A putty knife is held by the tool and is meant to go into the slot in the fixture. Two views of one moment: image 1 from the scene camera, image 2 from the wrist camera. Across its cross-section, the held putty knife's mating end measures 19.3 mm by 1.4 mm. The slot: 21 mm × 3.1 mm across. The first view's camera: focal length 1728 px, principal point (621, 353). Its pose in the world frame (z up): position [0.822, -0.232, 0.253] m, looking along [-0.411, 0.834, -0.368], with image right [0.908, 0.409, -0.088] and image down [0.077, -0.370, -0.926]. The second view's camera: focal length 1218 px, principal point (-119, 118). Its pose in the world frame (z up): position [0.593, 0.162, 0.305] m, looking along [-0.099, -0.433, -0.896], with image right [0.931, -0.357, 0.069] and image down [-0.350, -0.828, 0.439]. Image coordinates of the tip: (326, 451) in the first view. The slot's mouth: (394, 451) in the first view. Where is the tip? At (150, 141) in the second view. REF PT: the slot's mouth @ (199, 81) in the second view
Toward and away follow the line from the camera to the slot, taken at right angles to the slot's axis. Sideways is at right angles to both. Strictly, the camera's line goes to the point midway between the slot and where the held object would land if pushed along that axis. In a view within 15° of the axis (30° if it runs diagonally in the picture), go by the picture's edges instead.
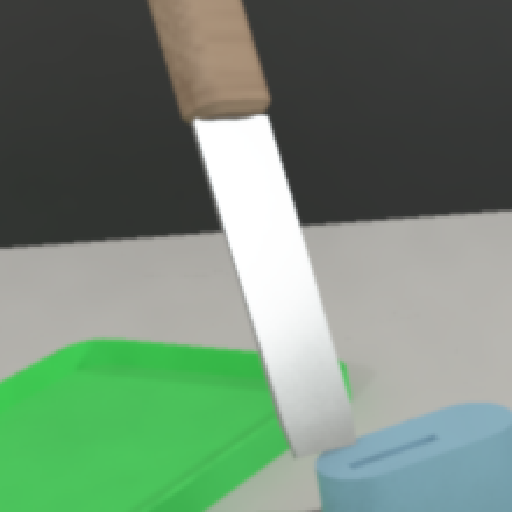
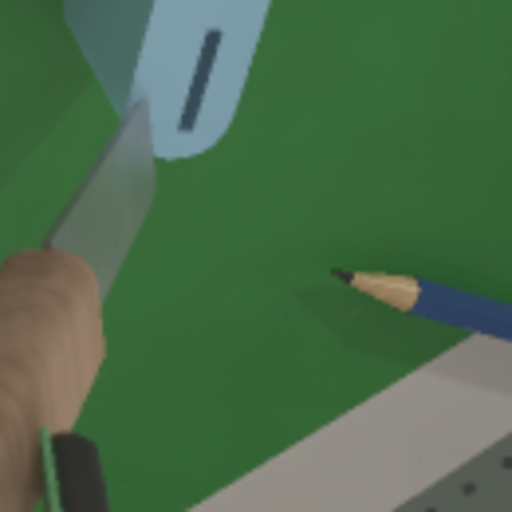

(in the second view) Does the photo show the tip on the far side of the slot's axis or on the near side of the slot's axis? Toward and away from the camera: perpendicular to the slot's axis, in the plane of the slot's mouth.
far side
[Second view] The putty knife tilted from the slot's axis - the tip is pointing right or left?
right
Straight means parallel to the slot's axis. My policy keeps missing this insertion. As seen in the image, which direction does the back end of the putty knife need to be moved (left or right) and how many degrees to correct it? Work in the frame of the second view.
Right, 16.2 degrees
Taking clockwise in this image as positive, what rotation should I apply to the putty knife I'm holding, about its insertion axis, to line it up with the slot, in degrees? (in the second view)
+19.8°
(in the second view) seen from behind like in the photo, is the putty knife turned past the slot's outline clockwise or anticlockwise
anticlockwise
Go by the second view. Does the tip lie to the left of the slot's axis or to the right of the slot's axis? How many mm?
left, 13.5 mm
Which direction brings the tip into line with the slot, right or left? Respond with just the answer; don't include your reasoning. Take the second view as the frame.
right
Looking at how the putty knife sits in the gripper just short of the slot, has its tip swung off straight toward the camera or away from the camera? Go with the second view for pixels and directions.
Its tip has swung 21.7° away from the camera.
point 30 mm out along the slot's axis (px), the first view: (374, 320)
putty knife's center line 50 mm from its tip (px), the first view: (261, 227)
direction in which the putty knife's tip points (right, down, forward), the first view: [0.29, 0.96, -0.05]
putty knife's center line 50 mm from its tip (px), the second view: (93, 240)
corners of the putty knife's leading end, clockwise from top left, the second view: (144, 97), (148, 97), (156, 183), (152, 183)
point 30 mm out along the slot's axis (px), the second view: (255, 157)
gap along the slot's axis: 2.0 mm
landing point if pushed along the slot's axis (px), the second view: (147, 136)
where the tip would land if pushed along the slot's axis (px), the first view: (327, 459)
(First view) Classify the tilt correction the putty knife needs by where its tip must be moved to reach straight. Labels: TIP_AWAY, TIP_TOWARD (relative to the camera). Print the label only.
TIP_AWAY
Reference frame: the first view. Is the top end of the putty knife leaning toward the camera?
No
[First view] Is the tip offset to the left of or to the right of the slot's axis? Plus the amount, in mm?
left, 14.1 mm
